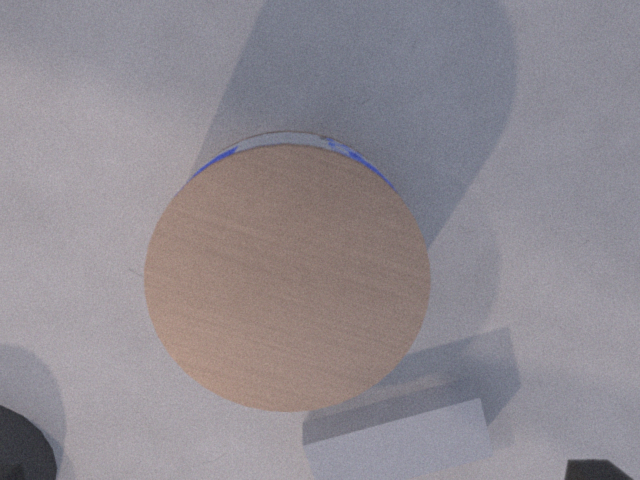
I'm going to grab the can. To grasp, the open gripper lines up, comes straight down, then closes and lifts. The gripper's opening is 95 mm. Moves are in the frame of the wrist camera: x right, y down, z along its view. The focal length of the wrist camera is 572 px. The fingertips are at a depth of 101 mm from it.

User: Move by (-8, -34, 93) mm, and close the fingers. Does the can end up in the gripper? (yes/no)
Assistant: yes

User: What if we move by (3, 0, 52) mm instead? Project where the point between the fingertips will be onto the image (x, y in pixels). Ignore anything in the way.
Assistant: (319, 395)
